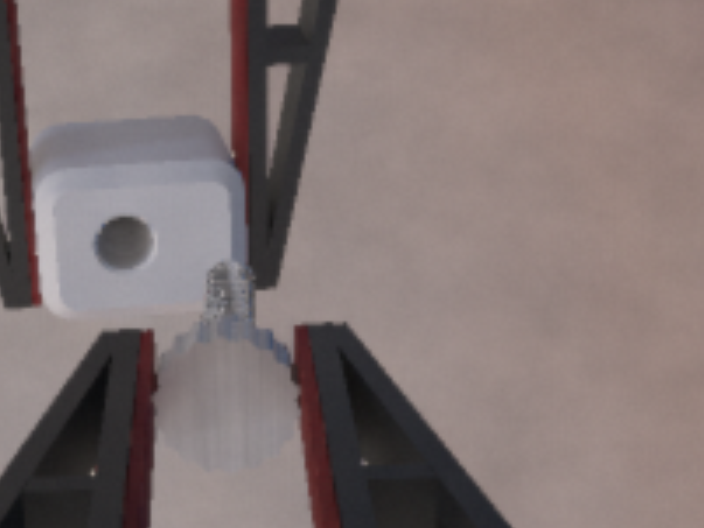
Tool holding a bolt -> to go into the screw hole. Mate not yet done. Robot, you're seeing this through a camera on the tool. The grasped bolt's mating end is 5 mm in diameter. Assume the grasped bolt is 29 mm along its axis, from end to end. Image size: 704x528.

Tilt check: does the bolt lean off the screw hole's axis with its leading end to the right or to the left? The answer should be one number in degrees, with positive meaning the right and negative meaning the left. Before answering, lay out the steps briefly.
Leading end at [230, 283]
20 mm back along its center line: [227, 363]
If it were straight, that would be at [263, 366]
The difference has a component of 32.8 px to the left
At about 11.77 px/mm, that's 32.8 / 11.77 = 2.8 mm
Its rear end leans asin(2.8 / 20) = 8° that way, so its leading end points to the right
=> 8
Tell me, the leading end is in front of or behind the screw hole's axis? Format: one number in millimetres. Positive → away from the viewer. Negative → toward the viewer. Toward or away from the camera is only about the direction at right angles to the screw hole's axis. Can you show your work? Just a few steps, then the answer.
Leading end at [230, 283], screw hole at [125, 244]
Gap along the axis ≈ 27.7 mm
Pushed straight in, it lands at [195, 194]
Its miss has a component of 26.9 px toward the viewer
Scale that way ≈ 8.46 px/mm
Offset = 26.9 / 8.46 = 3.2 mm
=> -3.2
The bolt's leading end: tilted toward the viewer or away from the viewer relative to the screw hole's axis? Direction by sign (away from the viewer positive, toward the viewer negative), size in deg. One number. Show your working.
Leading end at [230, 283]
20 mm back along its center line: [227, 363]
If it were straight, that would be at [263, 366]
The difference has a component of 12.5 px toward the viewer
At about 10.62 px/mm, that's 12.5 / 10.62 = 1.2 mm
Its rear end leans asin(1.2 / 20) = 3° that way, so its leading end points away from the viewer
=> 3
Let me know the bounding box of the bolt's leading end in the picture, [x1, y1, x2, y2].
[205, 259, 255, 306]
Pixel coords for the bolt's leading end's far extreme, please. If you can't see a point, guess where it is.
[237, 305]
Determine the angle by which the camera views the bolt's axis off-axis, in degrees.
20
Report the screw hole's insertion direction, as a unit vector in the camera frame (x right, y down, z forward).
[-0.15, -0.42, 0.90]
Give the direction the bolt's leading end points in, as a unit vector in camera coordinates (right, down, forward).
[0.00, -0.40, 0.92]
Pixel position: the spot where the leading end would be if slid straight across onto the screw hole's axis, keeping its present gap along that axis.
[148, 340]
